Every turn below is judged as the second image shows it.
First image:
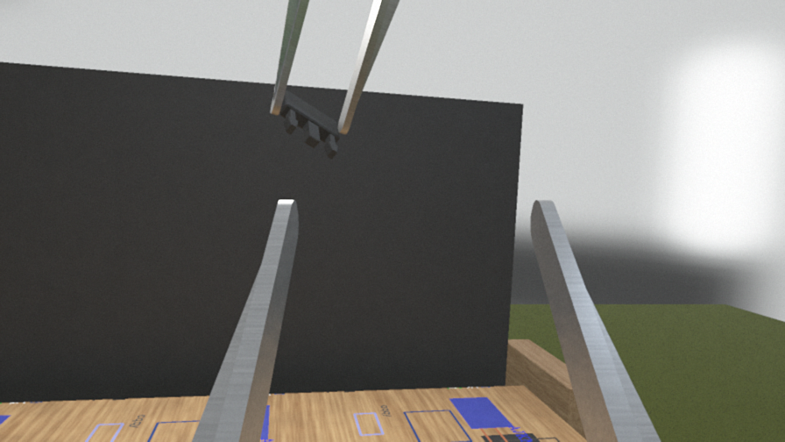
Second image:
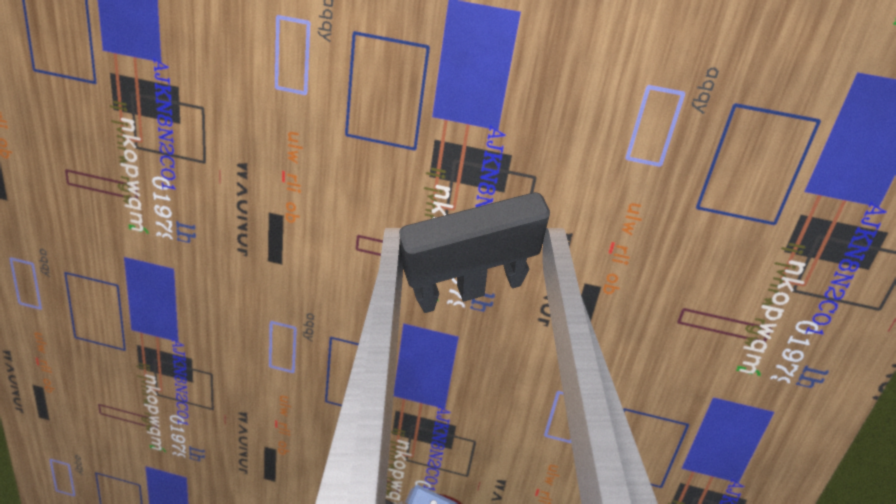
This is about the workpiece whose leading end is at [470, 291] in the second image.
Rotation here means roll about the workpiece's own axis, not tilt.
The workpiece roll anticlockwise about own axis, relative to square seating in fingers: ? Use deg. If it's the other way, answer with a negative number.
17
